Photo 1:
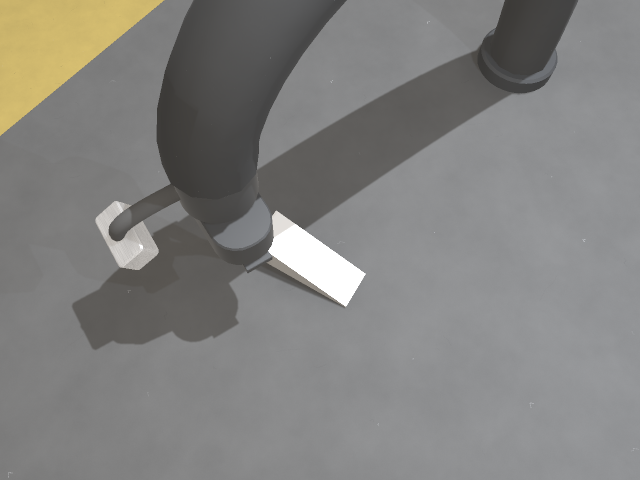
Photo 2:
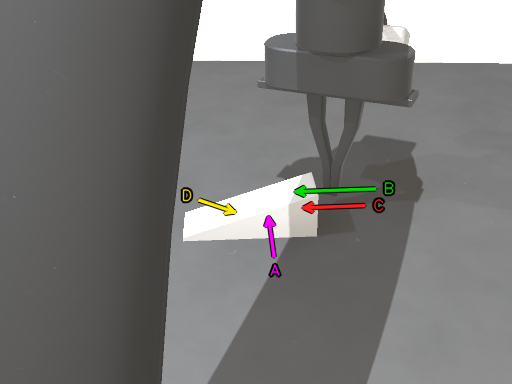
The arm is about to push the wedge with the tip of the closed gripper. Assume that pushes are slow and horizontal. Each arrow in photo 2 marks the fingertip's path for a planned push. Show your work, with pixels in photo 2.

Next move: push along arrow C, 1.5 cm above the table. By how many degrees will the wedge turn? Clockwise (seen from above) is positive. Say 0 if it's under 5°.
Center of mass: (267, 211)
Path: (364, 205) to (304, 207)
The line of the push goes through the center of mass.
That leaves almost no lever to turn it.
Answer: 0
